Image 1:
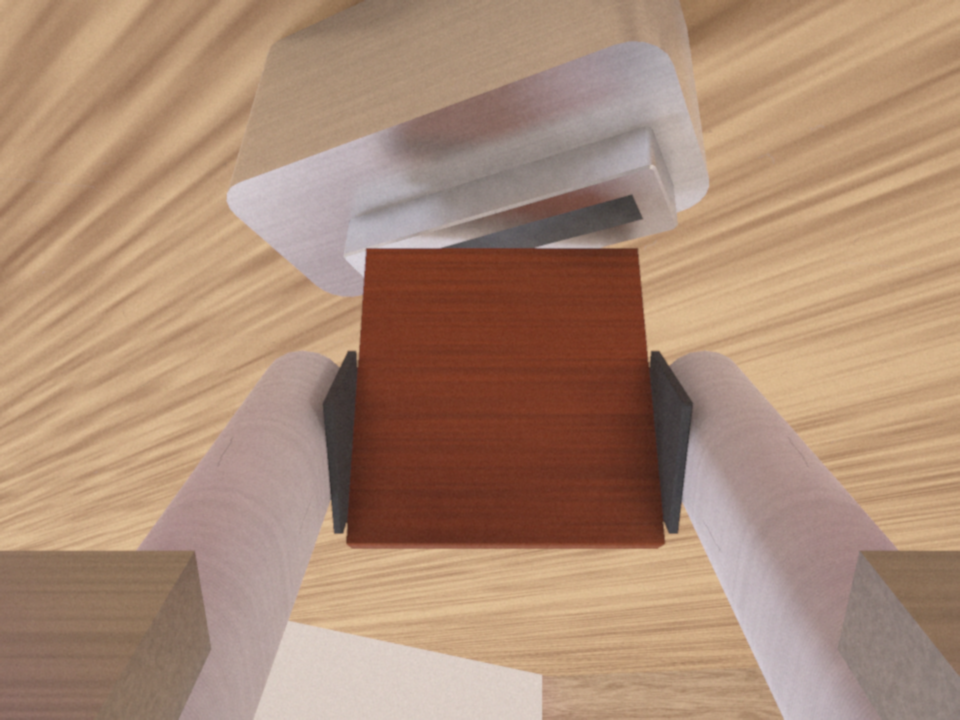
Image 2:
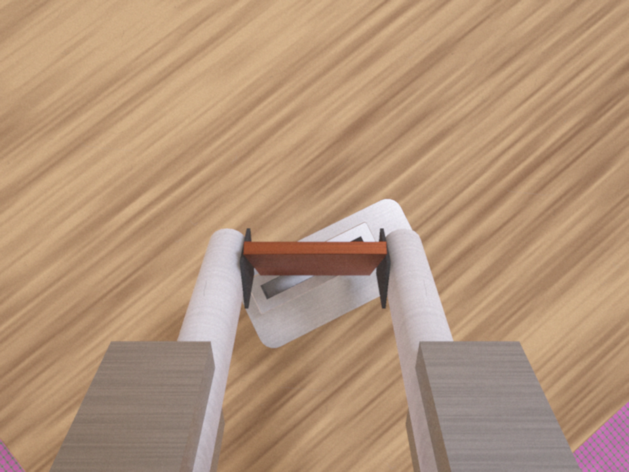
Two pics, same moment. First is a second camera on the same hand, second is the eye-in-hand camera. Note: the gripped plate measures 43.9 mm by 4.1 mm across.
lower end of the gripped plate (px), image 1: (501, 253)
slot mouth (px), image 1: (502, 243)
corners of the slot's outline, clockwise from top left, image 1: (377, 265), (632, 194), (643, 219), (396, 284)
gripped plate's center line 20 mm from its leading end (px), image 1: (503, 367)
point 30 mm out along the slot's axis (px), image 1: (496, 404)
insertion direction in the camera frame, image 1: [0.05, -0.87, 0.50]
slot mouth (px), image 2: (314, 267)
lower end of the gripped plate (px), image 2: (315, 270)
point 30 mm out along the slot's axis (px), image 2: (318, 265)
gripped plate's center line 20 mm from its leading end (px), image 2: (315, 262)
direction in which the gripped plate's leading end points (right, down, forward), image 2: [0.00, 0.23, 0.97]
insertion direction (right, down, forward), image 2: [-0.05, 0.09, 0.99]
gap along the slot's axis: 3.2 mm
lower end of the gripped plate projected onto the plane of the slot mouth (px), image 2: (314, 270)
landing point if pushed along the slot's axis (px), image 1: (502, 238)
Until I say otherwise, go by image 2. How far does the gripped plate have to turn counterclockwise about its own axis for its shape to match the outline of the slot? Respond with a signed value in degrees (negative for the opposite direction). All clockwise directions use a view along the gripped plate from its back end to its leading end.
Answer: +26
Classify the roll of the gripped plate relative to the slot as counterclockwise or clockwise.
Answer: clockwise
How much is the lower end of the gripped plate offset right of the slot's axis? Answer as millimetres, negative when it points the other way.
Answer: +0.1
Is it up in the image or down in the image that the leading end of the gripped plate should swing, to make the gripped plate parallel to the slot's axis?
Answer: up
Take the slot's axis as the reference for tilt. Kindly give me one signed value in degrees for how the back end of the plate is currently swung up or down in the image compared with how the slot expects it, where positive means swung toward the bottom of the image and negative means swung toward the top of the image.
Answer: -8°
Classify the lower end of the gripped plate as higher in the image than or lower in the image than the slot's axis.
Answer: lower
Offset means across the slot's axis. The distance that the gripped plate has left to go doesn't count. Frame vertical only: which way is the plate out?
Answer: Toward the bottom
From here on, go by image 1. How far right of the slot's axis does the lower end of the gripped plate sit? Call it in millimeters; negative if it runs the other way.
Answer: -0.1
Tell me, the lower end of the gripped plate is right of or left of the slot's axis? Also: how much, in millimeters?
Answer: 0.1 mm left
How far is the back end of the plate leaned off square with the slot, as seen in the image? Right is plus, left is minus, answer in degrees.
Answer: 3°
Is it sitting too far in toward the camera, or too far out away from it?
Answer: Too far in toward the camera
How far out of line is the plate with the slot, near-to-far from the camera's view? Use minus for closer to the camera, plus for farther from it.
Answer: -1.4 mm
